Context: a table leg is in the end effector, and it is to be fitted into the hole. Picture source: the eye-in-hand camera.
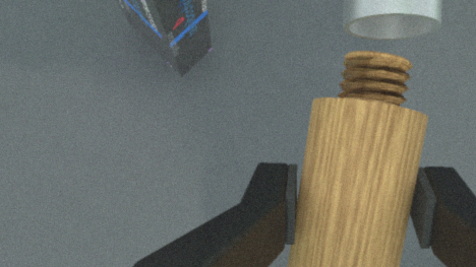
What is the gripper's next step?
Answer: Swing the table leg's tail end 8° right, pivoting on its tip. Move the table leg 0.003 m right and 0.013 m towards the camera. Then guide it straight in.
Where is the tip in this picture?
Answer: (378, 59)
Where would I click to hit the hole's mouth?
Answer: (391, 27)
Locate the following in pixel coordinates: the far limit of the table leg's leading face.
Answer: (378, 65)
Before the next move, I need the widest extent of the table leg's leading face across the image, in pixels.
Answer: 64 px
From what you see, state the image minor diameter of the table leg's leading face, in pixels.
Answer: 14 px
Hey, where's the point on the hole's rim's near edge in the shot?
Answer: (392, 15)
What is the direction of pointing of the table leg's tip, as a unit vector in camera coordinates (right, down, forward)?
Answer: [0.16, -0.99, -0.05]
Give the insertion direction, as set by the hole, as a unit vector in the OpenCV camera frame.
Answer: [0.02, -1.00, -0.03]
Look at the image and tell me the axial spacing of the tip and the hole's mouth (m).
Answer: 0.003 m
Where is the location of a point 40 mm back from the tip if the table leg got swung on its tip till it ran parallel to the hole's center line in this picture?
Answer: (373, 232)
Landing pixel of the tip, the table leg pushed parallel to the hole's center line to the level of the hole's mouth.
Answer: (378, 44)
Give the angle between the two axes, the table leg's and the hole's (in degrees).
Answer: 8°
